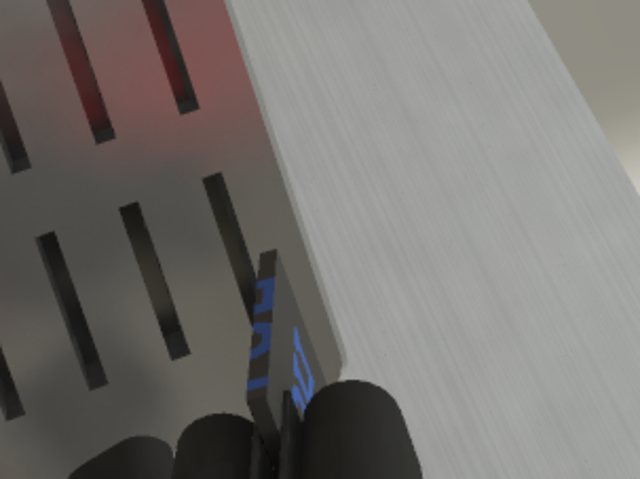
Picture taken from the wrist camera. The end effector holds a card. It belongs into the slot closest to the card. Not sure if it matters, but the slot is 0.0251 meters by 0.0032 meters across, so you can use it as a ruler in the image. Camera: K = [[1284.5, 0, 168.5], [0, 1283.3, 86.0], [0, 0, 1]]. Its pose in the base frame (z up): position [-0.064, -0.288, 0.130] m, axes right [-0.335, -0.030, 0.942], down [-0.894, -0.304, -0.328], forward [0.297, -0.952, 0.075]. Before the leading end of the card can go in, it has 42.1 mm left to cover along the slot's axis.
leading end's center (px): [300, 338]
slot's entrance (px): [237, 252]
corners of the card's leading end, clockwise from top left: [259, 252], [277, 247], [340, 420], [323, 424]
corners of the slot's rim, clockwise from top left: [201, 178], [221, 171], [272, 324], [253, 331]
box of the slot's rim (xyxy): [201, 171, 272, 331]
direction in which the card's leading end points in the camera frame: [0.11, -0.31, 0.94]
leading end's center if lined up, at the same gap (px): [295, 331]
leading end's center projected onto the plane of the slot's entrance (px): [241, 257]
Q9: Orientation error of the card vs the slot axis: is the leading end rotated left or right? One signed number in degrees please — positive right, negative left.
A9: 13
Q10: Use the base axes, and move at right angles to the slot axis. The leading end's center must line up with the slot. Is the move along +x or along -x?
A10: +x
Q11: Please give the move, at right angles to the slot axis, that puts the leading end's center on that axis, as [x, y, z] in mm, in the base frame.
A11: [0.9, 0.4, -0.3]
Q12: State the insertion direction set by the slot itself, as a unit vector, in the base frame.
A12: [0.42, -0.91, 0.00]
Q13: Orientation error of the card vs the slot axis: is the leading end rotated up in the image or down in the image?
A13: up
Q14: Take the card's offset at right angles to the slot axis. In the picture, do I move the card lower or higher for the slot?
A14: Move it higher in the picture.
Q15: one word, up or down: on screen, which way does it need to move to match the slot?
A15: up
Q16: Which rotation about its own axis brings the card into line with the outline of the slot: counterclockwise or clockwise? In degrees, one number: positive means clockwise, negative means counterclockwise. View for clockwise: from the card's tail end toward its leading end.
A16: 1
